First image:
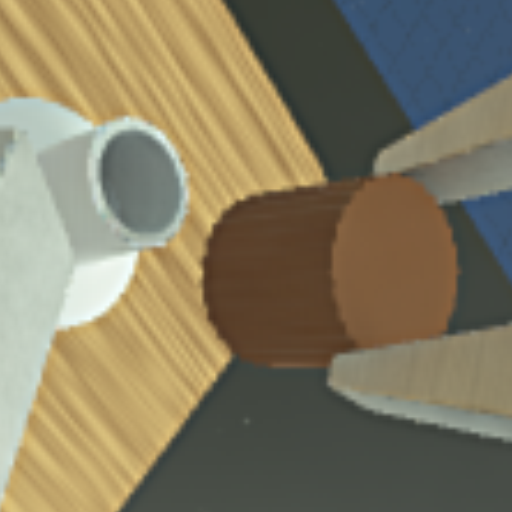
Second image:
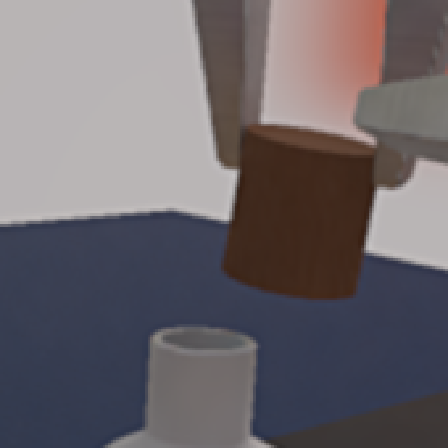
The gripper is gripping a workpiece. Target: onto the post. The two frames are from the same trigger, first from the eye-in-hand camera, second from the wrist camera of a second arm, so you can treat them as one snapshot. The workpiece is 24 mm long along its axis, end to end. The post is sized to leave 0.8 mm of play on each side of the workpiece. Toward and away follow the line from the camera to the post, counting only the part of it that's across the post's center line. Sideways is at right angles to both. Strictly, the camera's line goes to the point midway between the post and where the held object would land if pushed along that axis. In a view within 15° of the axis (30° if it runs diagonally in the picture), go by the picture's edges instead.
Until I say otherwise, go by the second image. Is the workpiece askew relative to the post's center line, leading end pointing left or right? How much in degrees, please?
Left, 6 degrees
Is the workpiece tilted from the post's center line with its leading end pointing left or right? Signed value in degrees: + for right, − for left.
-6
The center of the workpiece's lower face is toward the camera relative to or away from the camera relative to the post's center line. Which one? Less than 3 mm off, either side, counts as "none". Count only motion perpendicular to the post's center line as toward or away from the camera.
Away
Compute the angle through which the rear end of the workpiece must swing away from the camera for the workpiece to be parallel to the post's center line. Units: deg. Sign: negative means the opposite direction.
+3
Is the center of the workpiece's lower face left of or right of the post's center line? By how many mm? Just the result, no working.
Right, 13 mm
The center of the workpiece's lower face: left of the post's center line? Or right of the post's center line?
Right
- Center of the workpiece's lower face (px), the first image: (266, 281)
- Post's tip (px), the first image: (141, 182)
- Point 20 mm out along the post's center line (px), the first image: (243, 148)
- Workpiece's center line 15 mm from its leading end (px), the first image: (343, 275)
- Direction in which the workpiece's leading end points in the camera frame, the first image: [-0.68, -0.10, 0.73]
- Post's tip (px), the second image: (203, 340)
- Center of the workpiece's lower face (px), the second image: (289, 279)
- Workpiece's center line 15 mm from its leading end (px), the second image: (304, 194)
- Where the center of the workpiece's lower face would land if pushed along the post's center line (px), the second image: (285, 325)
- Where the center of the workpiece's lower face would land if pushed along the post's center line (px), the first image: (226, 289)
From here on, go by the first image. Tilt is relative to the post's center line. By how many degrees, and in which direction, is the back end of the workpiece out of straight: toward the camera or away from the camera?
4°, toward the camera
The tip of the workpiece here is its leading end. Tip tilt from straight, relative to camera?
4° away from the camera.
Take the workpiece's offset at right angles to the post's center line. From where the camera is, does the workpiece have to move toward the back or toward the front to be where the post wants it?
front
